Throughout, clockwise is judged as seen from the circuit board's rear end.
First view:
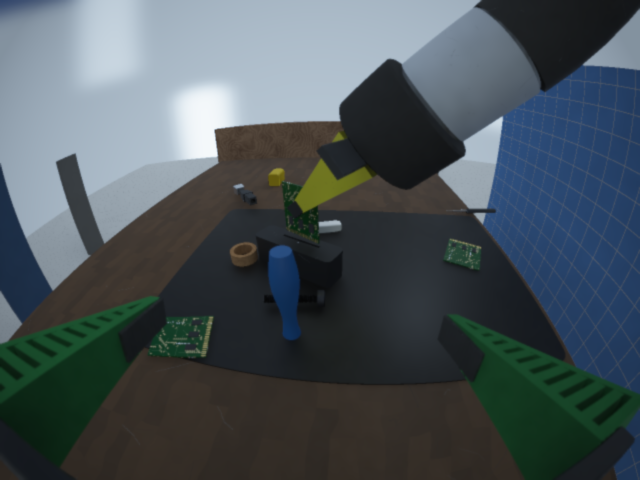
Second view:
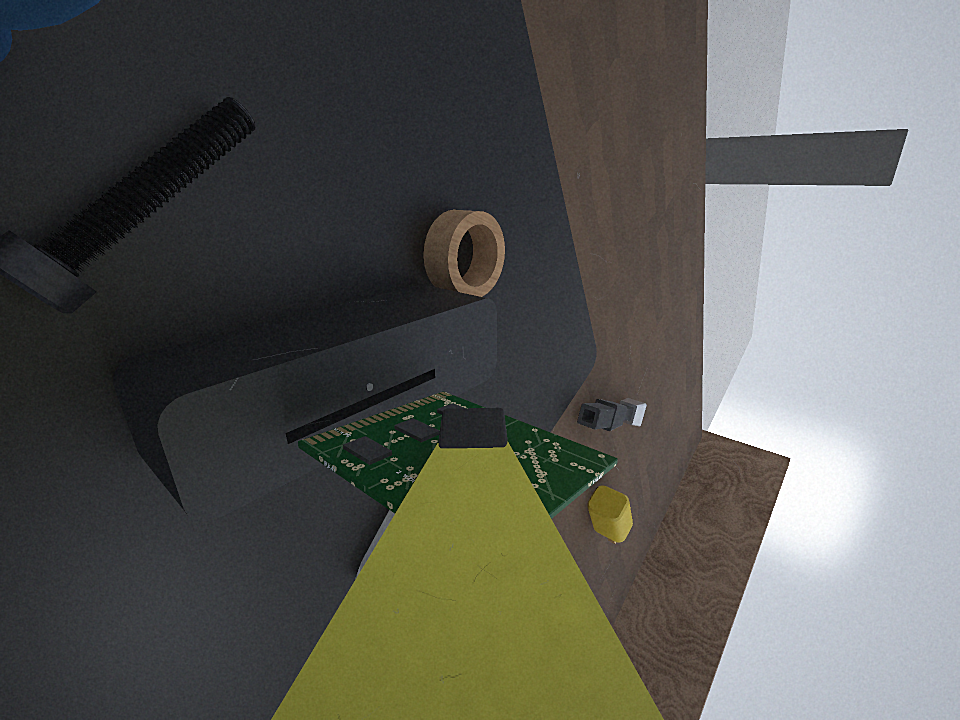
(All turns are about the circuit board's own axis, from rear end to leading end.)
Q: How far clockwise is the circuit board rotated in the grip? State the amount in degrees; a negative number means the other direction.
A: +6
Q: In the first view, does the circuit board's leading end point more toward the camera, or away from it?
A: Away
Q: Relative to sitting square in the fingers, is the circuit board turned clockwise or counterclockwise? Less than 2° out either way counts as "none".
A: Clockwise
